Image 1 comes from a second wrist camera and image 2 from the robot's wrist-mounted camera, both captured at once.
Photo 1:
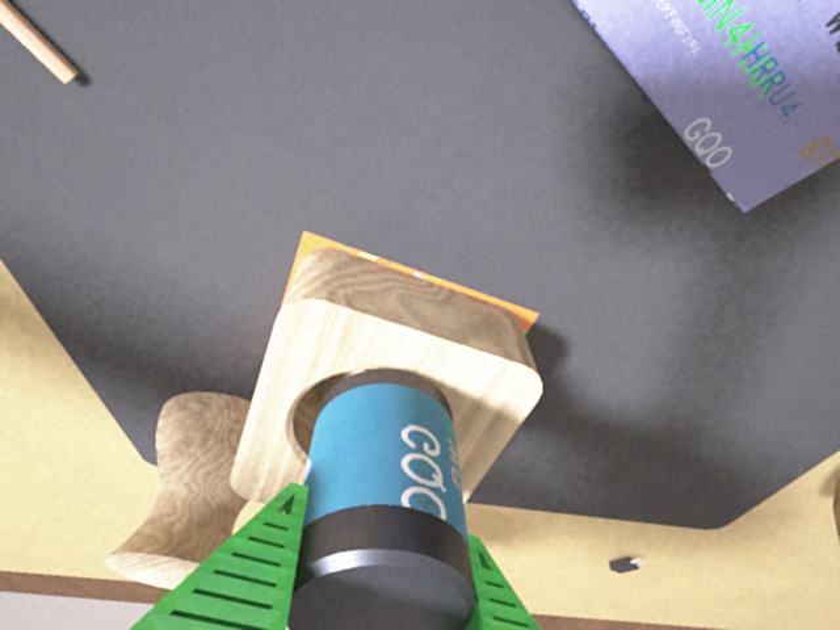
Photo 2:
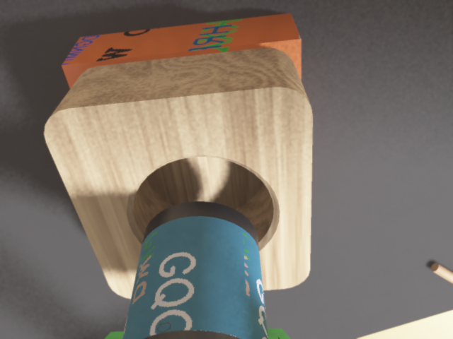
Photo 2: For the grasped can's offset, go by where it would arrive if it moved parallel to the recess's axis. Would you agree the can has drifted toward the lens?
No
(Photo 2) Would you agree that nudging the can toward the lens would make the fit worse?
No
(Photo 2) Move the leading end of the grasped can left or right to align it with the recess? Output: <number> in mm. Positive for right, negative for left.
0.3
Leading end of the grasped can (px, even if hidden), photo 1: [385, 417]
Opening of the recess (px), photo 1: [369, 434]
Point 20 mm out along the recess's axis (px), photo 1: [364, 483]
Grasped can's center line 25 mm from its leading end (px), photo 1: [383, 479]
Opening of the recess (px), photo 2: [203, 218]
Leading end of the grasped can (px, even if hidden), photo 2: [201, 239]
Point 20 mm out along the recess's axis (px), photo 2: [201, 259]
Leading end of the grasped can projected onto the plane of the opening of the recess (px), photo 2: [201, 237]
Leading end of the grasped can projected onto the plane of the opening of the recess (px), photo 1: [385, 415]
